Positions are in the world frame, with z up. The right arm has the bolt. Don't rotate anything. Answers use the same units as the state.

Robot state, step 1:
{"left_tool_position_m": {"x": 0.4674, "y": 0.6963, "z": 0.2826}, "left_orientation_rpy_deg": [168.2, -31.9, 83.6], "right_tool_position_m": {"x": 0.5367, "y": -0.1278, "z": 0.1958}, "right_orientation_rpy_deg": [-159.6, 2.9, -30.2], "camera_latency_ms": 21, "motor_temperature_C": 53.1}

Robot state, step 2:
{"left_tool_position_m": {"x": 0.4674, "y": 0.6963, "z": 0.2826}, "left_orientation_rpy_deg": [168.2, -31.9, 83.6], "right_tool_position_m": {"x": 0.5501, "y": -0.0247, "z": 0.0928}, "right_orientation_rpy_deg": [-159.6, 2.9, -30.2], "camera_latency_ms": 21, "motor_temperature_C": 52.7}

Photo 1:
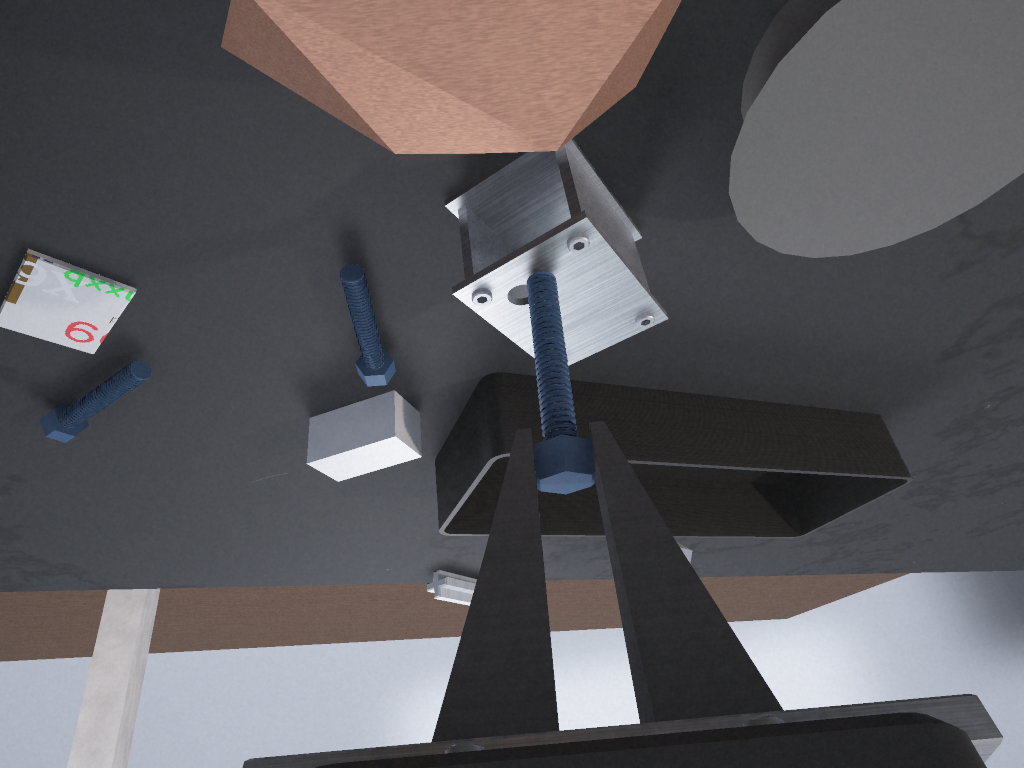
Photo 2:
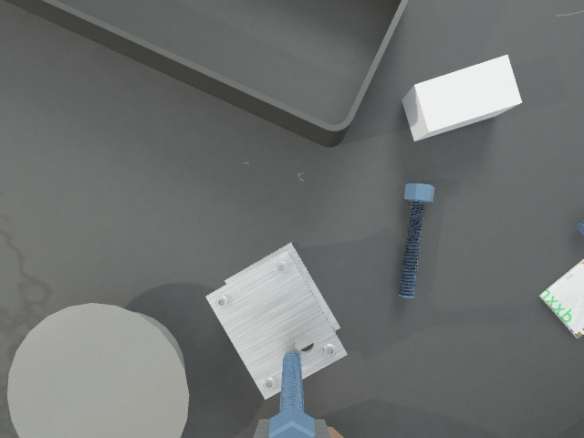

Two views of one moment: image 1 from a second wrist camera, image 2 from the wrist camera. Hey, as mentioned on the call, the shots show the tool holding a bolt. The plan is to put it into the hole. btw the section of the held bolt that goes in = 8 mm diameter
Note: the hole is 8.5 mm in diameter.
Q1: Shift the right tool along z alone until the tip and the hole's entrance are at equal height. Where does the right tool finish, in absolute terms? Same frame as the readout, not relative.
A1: {"x": 0.5501, "y": -0.0247, "z": 0.0913}
